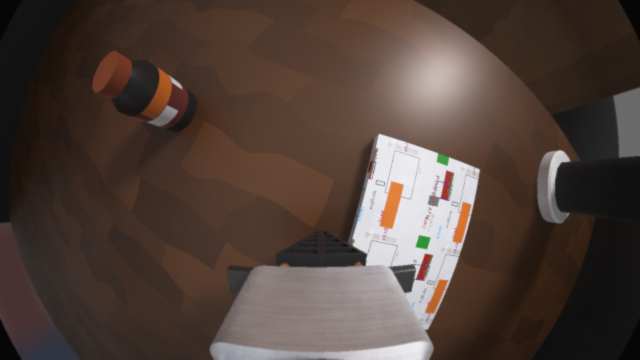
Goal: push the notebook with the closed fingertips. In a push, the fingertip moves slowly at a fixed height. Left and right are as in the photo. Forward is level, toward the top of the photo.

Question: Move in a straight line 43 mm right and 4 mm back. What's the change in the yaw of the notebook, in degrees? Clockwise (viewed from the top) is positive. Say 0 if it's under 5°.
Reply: 0

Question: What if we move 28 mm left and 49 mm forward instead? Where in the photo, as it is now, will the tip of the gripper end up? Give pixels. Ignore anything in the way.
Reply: [282, 173]

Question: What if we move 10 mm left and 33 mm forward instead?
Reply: [308, 194]
